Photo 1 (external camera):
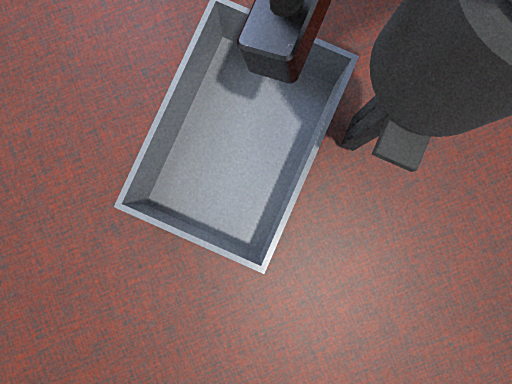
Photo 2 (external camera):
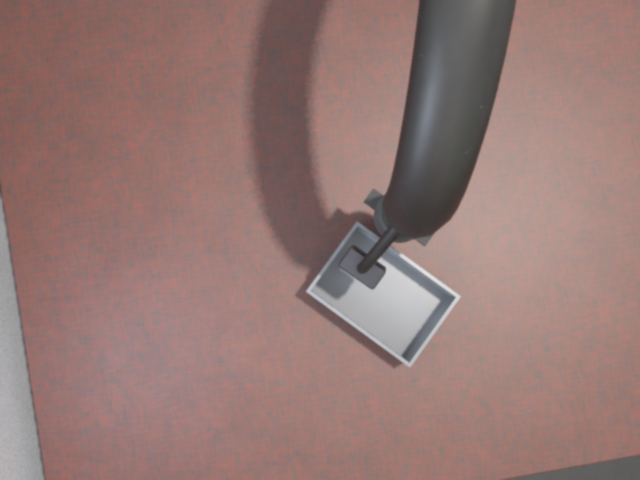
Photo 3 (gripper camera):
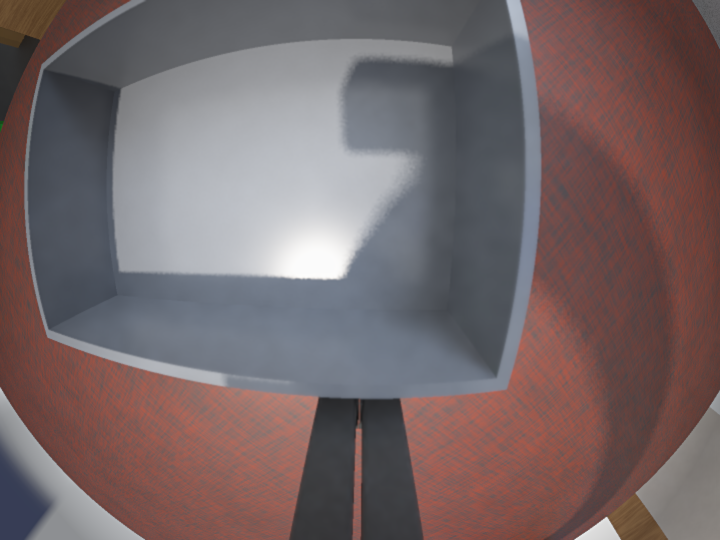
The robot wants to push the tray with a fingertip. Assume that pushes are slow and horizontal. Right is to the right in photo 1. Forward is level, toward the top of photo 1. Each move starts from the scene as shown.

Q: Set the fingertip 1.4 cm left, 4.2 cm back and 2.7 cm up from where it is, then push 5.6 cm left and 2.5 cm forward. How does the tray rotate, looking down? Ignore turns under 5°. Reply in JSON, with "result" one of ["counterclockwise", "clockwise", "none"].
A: {"result": "none"}

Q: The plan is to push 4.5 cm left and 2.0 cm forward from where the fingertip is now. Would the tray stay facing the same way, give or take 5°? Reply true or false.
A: false

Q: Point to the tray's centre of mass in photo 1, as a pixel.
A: [240, 140]

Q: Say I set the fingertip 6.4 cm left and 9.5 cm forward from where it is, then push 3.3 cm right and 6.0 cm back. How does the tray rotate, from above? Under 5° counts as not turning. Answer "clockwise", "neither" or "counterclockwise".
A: clockwise

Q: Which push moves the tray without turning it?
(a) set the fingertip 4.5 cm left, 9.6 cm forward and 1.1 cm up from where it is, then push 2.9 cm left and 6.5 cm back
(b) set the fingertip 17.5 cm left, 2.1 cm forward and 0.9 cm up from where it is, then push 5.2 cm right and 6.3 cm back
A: (a)

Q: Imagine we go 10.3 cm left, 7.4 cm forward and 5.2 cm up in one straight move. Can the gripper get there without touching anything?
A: No.

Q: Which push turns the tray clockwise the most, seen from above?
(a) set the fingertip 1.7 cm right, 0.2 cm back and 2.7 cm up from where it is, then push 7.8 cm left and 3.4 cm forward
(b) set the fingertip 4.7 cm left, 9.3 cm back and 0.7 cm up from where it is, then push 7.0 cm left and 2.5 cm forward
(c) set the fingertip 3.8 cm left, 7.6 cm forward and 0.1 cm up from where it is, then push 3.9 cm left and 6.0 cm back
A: (b)

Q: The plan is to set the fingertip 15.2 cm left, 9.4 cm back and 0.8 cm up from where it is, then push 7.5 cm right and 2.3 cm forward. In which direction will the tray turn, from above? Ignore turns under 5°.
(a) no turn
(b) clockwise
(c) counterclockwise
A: c

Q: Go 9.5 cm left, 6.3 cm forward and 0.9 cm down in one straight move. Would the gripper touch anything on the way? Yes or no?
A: Yes

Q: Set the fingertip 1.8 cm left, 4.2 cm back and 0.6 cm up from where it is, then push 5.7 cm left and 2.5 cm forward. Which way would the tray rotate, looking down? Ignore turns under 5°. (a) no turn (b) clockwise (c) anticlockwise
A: a

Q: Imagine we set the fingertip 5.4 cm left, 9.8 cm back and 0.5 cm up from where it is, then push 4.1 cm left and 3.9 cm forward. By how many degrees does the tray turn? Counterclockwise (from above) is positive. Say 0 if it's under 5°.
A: -16

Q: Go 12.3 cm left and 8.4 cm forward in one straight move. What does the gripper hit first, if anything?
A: The tray

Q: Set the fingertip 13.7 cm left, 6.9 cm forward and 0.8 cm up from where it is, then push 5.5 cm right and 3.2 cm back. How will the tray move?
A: It slides, and turns clockwise by about 20° (seen from above).

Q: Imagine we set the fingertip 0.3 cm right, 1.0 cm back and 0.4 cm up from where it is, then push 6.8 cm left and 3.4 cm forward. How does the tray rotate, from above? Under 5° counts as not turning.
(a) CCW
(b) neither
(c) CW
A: a
